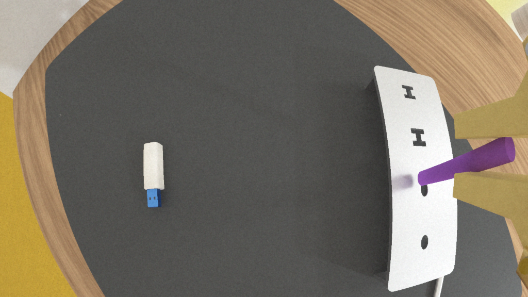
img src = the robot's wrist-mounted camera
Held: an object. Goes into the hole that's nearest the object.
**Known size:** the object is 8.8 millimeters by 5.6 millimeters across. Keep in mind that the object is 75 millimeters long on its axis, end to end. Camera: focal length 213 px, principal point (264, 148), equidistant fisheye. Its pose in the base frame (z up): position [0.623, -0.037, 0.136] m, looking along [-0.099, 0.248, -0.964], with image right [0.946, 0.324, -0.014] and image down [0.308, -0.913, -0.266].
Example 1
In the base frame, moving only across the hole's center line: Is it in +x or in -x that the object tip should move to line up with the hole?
+x

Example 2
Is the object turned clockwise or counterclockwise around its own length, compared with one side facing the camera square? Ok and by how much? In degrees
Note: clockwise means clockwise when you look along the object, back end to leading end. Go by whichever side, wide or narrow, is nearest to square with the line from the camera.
clockwise, 10°

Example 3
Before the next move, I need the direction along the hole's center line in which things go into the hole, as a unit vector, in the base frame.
[0.00, 0.00, -1.00]

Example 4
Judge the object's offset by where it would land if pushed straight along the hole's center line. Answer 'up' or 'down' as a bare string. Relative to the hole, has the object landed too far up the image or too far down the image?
up

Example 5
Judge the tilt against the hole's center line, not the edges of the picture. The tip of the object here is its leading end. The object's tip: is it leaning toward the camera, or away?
away

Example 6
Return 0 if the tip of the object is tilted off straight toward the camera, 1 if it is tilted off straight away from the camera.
1

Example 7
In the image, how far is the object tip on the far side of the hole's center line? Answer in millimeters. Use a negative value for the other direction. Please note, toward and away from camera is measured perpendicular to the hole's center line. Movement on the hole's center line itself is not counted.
-5.0

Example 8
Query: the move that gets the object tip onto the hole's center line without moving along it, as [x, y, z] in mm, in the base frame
[7.2, -4.3, 0.0]

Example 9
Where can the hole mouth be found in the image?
(424, 188)

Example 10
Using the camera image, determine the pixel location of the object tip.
(421, 178)

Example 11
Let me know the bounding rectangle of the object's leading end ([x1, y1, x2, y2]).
[417, 171, 425, 185]

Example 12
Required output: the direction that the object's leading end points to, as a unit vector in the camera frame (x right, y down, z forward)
[0.27, 0.24, 0.93]

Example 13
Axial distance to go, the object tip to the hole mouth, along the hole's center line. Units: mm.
3.9 mm

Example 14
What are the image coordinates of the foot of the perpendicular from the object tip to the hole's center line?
(428, 188)
